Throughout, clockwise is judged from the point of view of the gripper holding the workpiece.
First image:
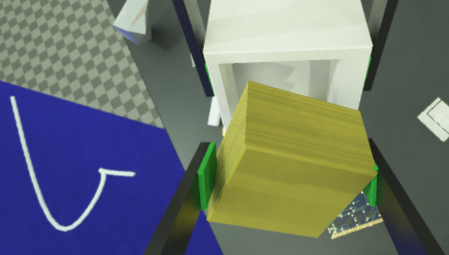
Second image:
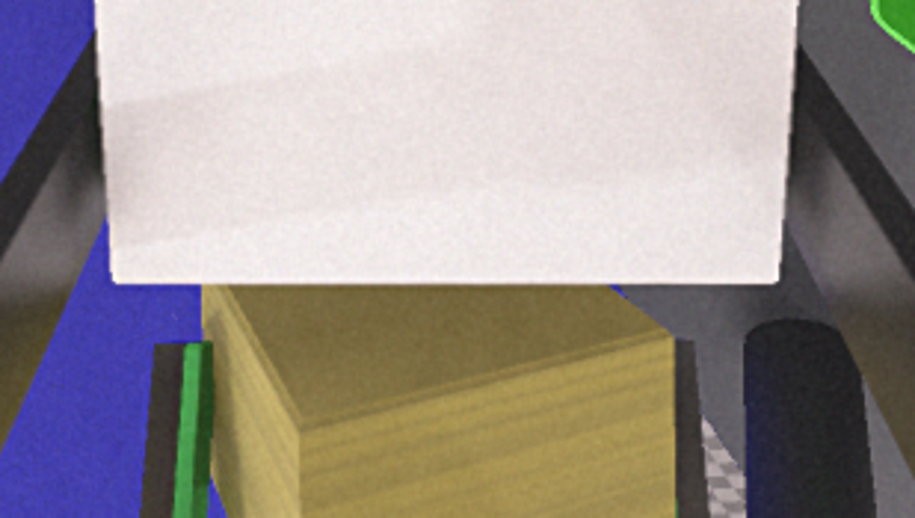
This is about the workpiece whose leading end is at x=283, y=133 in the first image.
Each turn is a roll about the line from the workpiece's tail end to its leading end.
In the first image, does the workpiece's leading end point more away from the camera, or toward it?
away
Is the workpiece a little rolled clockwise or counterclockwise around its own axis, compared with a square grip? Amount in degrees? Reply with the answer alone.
clockwise, 22°
